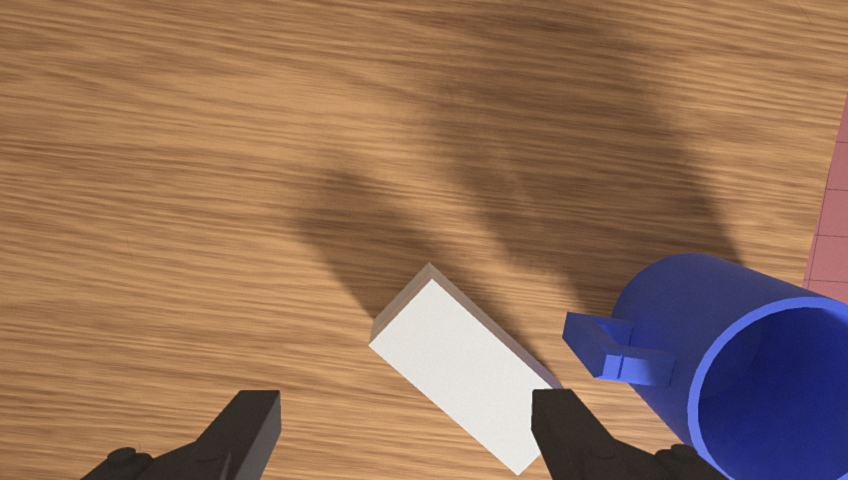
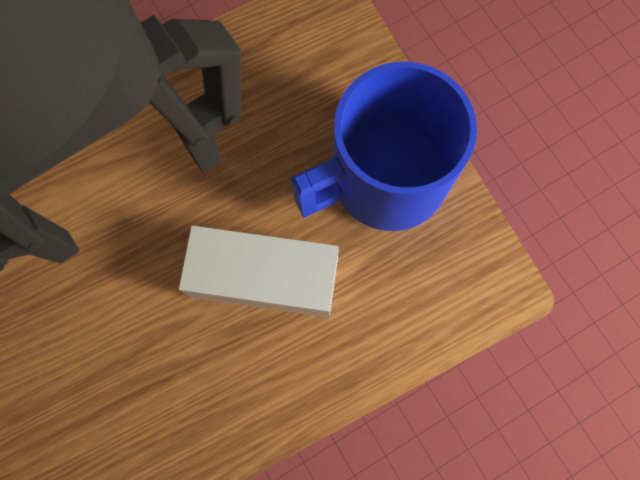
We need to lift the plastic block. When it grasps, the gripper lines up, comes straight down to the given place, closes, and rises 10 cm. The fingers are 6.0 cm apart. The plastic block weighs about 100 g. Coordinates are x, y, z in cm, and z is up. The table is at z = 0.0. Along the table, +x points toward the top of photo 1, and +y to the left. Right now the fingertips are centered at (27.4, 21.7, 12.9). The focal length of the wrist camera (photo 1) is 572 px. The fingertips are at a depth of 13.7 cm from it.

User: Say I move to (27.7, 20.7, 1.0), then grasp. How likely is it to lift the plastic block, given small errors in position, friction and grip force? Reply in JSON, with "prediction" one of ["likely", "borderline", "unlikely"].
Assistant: {"prediction": "unlikely"}
